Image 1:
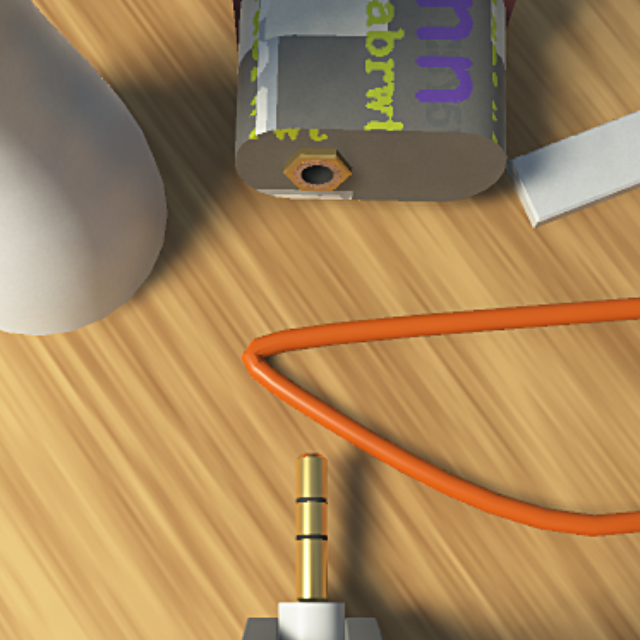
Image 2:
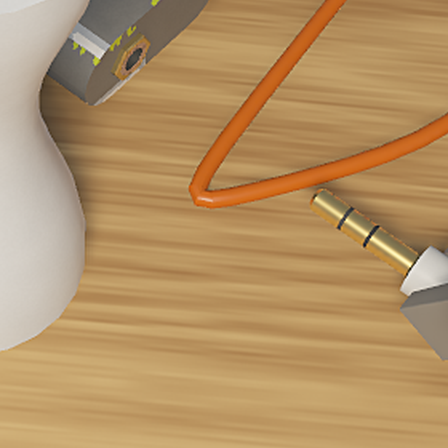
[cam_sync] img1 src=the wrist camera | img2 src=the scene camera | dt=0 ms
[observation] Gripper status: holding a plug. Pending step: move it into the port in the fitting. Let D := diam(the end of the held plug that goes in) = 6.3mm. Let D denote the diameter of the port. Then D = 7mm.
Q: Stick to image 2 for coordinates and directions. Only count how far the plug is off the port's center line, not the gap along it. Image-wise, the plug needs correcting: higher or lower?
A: Higher
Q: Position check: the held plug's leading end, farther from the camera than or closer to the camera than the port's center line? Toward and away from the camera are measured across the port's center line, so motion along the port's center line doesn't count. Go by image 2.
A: Farther
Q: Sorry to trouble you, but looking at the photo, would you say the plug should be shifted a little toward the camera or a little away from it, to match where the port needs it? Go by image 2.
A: toward
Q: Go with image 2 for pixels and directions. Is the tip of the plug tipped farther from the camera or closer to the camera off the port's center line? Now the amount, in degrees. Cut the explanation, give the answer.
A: Closer, 2 degrees
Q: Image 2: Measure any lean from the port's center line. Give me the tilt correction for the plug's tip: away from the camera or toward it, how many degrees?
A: Away from the camera, 2°
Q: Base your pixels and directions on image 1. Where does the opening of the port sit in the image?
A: (317, 174)
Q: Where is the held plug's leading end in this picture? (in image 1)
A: (311, 455)
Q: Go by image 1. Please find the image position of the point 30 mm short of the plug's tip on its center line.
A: (311, 602)
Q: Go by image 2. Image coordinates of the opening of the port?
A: (133, 58)
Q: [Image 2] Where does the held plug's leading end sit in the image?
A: (314, 196)
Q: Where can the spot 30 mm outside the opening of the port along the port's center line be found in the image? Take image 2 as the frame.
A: (224, 123)
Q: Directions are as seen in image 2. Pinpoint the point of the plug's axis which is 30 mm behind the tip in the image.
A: (416, 268)
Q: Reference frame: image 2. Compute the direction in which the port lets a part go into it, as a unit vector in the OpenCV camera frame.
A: [-0.76, -0.53, 0.37]
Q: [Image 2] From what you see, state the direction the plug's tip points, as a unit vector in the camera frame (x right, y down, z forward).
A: [-0.78, -0.53, 0.33]
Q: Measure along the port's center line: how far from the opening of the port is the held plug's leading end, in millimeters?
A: 59 mm
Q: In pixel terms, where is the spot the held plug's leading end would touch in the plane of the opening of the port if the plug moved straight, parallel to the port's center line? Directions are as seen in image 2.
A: (132, 68)
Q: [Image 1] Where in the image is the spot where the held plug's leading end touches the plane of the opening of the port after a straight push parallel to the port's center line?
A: (317, 185)
